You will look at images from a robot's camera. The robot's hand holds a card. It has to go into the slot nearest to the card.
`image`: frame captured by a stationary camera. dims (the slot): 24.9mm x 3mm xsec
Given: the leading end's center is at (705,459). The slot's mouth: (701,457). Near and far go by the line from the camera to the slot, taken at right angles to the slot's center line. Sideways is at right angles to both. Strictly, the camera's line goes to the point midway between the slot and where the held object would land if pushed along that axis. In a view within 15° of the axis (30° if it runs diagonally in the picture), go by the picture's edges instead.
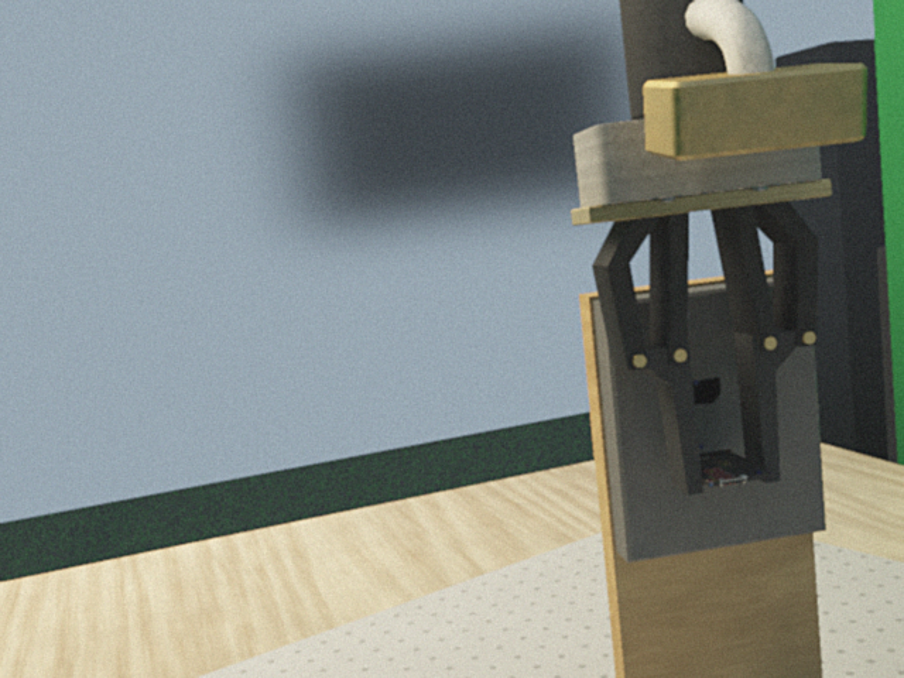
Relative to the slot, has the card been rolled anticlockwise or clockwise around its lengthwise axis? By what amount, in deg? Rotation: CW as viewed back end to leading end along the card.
0 deg

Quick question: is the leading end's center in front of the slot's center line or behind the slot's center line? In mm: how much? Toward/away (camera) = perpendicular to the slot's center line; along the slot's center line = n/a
0.2 mm behind
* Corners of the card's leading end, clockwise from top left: (676,461), (734,452), (735,457), (676,466)
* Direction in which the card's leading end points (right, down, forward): [-0.14, -0.11, 0.98]
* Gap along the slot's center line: 3.7 mm
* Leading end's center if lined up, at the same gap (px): (705,459)
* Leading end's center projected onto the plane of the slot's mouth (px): (702,457)
